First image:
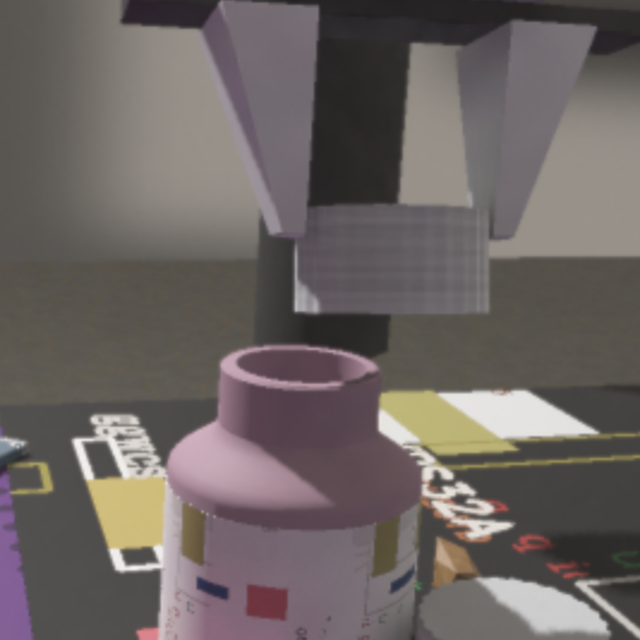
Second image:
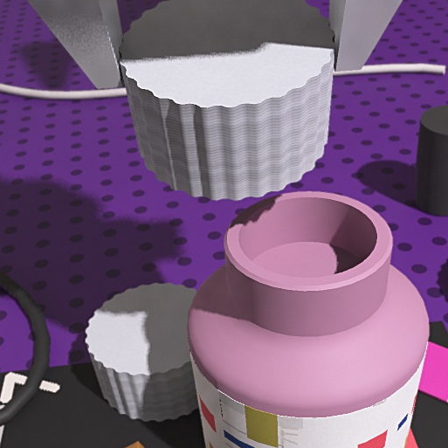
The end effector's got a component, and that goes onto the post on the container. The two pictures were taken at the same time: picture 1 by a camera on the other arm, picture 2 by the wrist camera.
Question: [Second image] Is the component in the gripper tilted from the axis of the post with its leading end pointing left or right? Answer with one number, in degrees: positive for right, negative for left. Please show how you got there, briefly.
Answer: Leading end at (232, 134)
20 mm back along its center line: (227, 54)
If it were straight, that would be at (226, 46)
The difference has a component of 1.7 px right
At about 4.72 px/mm, that's 1.7 / 4.72 = 0.4 mm
Its back end leans asin(0.4 / 20) = 1° that way, so its leading end points left
So: -1
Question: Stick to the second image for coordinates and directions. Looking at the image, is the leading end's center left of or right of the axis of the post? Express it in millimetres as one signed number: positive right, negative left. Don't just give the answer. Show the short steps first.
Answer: Leading end at (232, 134), post at (307, 234)
Gap along the axis ≈ 17.3 mm
Pushed straight on, it lands at (237, 198)
Its miss has a component of 68.6 px left
Scale that way ≈ 4.09 px/mm
Offset = 68.6 / 4.09 = 16.8 mm
So: -16.8
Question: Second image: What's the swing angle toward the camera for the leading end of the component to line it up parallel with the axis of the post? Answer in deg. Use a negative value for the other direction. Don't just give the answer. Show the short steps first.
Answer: Leading end at (232, 134)
20 mm back along its center line: (227, 54)
If it were straight, that would be at (226, 46)
The difference has a component of 6.9 px toward the camera
At about 1.75 px/mm, that's 6.9 / 1.75 = 3.9 mm
Its back end leans asin(3.9 / 20) = 11° that way, so its leading end points away from the camera
So: +11
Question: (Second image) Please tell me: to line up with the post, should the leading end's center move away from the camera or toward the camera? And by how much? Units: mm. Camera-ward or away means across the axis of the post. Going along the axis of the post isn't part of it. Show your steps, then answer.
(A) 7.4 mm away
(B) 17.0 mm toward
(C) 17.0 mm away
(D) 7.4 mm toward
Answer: The second image: leading end at (232, 134), post at (307, 234)
The first image: leading end at (391, 311), post at (301, 365)
Let g be the gap along the axis, d the offset away from the second image's camera, and s the offset to the right in the second image
s ≈ -16.8 mm
In the second image it looks 23.2 mm out along the axis: 0.82 g + 0.57 d + 0.04 s = 23.2
In the first image it looks 13.4 mm out along the axis: 0.97 g - 0.25 d - 0.05 s = 13.4
Solving: g = 17.3 mm, d = 17.0 mm
So: B
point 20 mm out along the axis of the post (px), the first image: (306, 284)
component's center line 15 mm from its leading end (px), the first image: (391, 246)
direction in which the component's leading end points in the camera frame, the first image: [0.00, 1.00, -0.05]
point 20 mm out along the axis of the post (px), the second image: (308, 155)
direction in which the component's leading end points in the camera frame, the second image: [0.05, 0.56, 0.83]
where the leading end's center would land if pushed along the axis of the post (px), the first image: (385, 384)
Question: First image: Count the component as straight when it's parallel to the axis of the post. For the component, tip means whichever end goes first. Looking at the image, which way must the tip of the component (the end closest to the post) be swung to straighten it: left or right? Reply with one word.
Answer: left
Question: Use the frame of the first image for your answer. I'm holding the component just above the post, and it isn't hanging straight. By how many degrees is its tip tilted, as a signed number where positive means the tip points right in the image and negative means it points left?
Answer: 4°
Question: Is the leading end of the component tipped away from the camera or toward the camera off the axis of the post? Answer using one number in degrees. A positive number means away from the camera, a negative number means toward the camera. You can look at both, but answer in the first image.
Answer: -11
